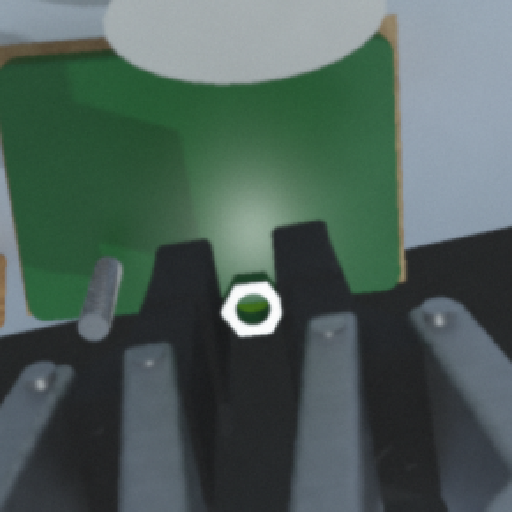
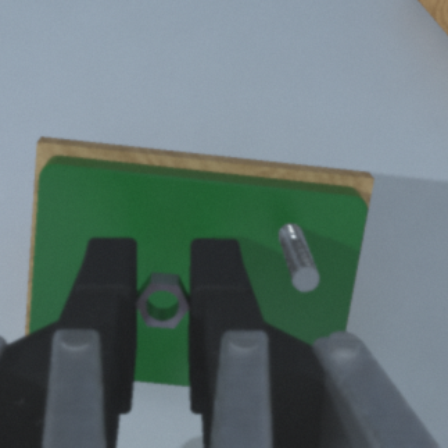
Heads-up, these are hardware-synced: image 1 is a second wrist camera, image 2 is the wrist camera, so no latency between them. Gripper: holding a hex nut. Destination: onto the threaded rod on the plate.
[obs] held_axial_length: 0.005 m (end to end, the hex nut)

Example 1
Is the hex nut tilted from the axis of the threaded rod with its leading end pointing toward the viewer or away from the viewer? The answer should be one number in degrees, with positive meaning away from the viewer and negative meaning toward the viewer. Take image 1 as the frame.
0
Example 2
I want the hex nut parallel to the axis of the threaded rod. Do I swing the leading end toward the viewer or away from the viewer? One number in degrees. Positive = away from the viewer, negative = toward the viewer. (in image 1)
0
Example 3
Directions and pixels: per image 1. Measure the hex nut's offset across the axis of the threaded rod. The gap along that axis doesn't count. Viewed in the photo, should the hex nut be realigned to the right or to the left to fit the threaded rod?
Left
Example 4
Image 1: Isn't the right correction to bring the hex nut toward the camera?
No
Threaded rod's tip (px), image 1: [93, 327]
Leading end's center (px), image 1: [252, 295]
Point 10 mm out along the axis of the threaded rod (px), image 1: [86, 357]
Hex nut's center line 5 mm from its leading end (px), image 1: [253, 309]
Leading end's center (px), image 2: [163, 293]
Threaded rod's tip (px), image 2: [305, 279]
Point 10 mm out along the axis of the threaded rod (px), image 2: [314, 303]
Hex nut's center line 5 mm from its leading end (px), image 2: [162, 305]
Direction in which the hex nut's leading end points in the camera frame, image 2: [0.00, -0.24, 0.97]
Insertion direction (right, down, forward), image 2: [0.00, -0.24, 0.97]
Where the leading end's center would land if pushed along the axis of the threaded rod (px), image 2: [163, 286]
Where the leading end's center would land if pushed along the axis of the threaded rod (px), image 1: [251, 288]
